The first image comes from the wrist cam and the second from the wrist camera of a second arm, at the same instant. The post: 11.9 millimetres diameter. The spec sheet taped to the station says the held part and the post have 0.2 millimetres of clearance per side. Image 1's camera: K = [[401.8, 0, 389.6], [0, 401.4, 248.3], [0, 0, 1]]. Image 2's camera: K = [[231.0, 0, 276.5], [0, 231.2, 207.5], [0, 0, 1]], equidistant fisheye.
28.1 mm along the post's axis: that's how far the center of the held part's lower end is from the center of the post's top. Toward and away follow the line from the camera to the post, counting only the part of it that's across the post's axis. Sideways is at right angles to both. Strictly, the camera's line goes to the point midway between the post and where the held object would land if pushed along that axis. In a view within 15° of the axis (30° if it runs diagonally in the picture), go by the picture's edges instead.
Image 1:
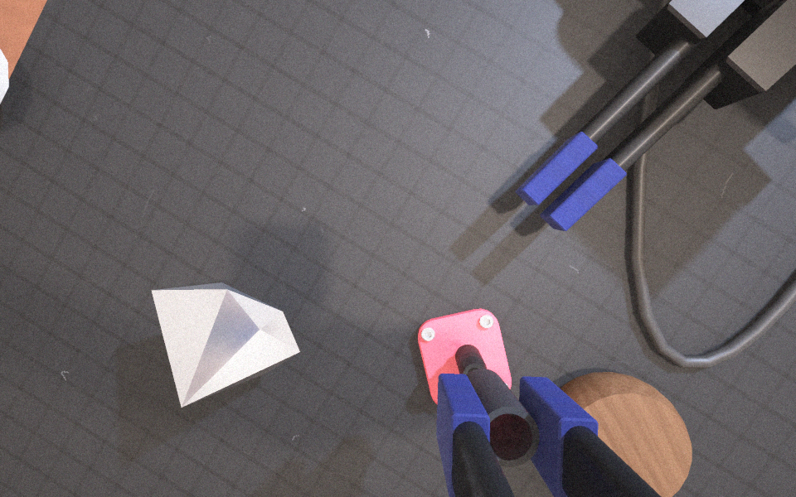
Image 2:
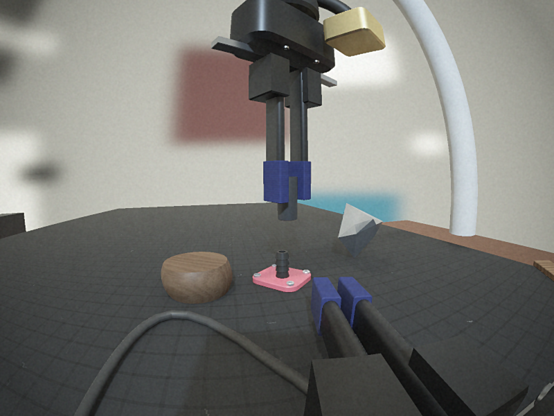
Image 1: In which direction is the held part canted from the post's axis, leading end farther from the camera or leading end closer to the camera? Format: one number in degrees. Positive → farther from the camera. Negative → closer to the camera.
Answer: 2
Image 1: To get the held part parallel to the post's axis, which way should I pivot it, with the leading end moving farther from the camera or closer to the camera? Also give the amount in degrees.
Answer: 2° closer
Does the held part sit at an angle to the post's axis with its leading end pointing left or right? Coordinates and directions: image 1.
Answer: left
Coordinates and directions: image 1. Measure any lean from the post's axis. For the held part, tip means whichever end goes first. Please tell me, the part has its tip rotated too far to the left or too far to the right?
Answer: Too far to the left.
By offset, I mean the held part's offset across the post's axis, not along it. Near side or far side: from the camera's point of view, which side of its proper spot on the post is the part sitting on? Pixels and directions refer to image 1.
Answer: Near side
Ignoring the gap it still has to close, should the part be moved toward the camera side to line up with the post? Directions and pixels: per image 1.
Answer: No
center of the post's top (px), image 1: (474, 374)
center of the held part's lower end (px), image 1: (482, 391)
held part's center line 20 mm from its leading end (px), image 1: (496, 415)
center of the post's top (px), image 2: (282, 251)
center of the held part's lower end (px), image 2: (287, 218)
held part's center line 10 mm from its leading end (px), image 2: (287, 206)
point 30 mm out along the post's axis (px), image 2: (281, 216)
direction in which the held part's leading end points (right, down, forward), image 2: [0.01, 0.98, 0.18]
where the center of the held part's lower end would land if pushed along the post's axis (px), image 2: (287, 252)
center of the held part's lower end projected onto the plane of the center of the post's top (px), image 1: (471, 362)
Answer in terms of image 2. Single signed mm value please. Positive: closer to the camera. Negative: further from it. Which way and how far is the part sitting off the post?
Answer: 2.5
